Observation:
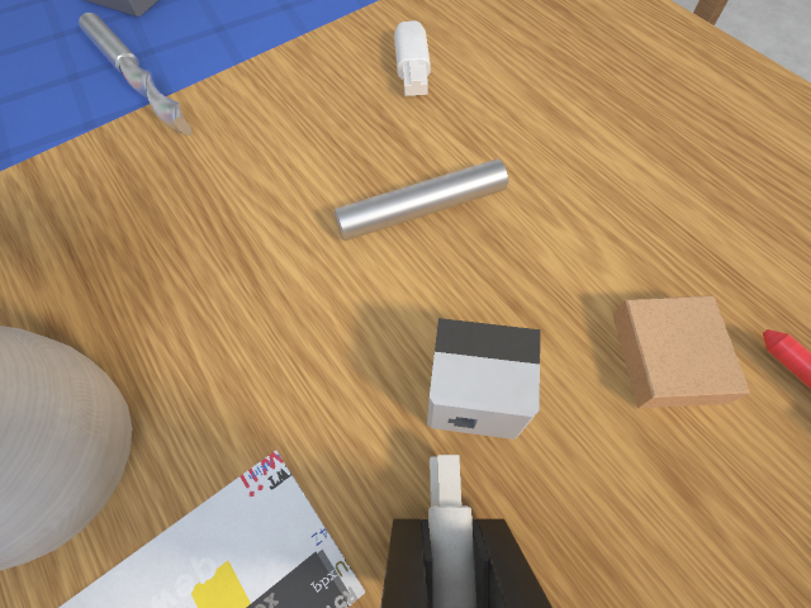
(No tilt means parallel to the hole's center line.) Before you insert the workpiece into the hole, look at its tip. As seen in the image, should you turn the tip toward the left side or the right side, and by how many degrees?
The right side, 8 degrees
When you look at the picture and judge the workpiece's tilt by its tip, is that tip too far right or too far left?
The tip is too far left.
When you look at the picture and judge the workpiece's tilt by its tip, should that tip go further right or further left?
The tip should go further right.
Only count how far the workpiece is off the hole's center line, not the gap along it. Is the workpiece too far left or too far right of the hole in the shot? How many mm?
Left, 5 mm
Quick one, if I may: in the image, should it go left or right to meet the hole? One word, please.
right
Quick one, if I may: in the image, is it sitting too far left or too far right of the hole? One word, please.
left
